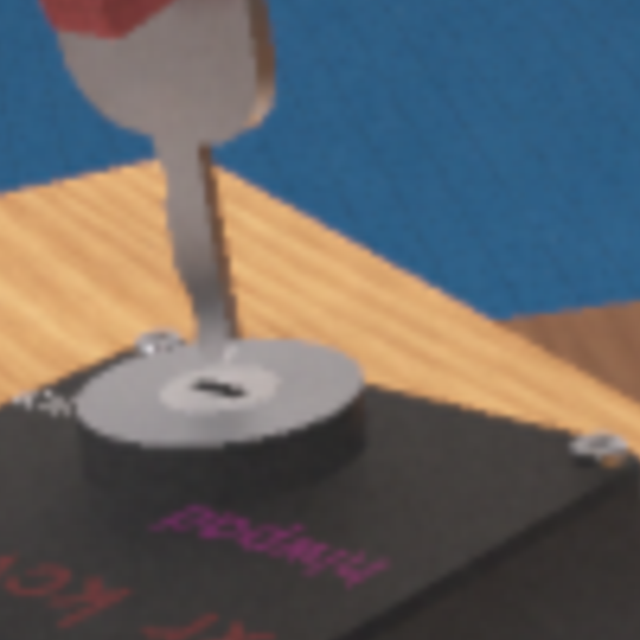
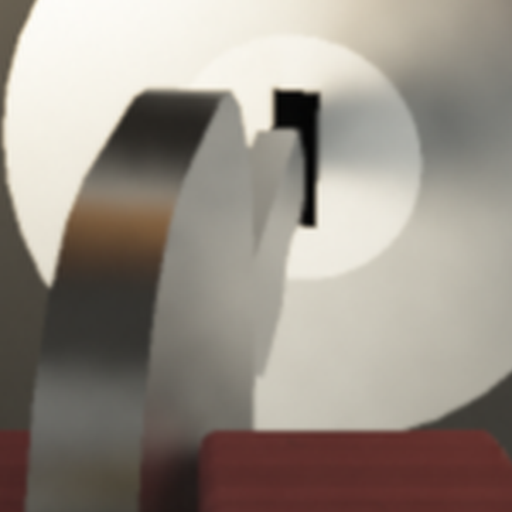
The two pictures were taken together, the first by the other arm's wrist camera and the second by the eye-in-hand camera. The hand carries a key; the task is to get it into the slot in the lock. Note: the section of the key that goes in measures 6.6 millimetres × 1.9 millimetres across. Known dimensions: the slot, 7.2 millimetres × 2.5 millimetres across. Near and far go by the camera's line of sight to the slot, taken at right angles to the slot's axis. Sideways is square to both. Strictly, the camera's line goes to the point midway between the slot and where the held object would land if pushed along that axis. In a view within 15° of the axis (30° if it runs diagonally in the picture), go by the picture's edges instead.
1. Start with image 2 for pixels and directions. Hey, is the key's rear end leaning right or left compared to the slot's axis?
Right
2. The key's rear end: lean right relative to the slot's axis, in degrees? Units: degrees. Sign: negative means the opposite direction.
4
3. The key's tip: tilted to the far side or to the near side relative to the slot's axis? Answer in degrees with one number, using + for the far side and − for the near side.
3
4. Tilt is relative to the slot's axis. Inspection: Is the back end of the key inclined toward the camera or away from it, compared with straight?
The back end is inclined 3° toward the camera.
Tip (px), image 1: (216, 361)
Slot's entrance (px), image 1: (220, 389)
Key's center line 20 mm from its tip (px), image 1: (187, 185)
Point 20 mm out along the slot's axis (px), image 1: (201, 207)
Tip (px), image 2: (283, 178)
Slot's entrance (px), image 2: (294, 158)
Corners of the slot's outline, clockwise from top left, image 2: (271, 86), (320, 90), (317, 228), (268, 224)
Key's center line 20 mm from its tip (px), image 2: (233, 328)
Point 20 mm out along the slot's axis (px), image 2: (207, 300)
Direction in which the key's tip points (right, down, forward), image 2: [0.16, -0.21, 0.97]
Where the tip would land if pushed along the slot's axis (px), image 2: (294, 159)
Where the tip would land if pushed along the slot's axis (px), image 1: (219, 389)
